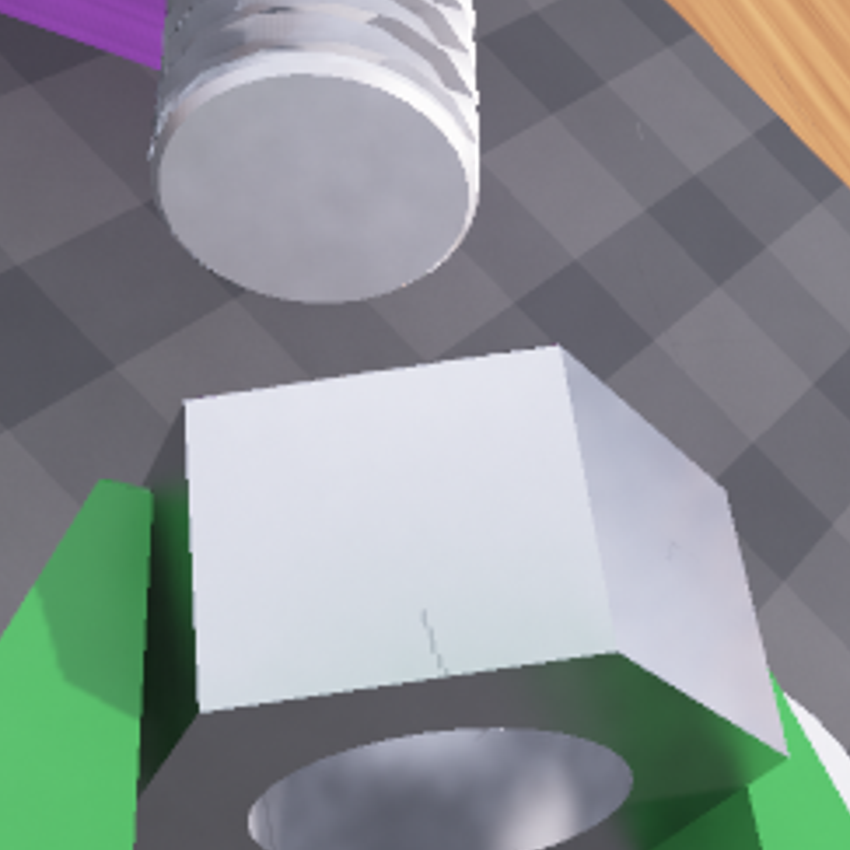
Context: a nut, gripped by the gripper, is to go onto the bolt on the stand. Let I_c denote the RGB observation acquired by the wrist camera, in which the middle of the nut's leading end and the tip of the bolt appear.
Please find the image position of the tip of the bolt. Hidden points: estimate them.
(315, 198)

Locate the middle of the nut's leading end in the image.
(408, 533)

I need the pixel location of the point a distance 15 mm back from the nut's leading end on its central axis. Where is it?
(432, 730)

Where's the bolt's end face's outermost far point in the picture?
(317, 302)

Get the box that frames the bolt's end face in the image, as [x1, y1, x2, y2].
[159, 74, 468, 302]

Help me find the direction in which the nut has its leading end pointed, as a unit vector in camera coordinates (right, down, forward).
[-0.12, -0.88, 0.47]

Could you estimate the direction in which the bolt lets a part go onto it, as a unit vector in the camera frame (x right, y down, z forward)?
[-0.02, -0.86, 0.51]

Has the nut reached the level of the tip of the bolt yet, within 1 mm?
no

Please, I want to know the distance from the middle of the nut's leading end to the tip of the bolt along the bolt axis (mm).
21.3

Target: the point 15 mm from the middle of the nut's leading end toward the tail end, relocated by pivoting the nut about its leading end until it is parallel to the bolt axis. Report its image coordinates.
(408, 727)

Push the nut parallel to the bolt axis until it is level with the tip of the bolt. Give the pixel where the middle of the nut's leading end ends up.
(407, 301)

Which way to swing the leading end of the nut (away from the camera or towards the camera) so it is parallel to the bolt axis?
away

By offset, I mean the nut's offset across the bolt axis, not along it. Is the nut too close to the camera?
No.

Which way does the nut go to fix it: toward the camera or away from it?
Toward the camera, 10.4 mm.

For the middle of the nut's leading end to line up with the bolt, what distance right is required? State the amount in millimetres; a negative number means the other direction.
-6.9

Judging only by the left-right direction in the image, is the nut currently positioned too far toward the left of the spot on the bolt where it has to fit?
No

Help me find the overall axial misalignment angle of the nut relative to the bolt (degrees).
6
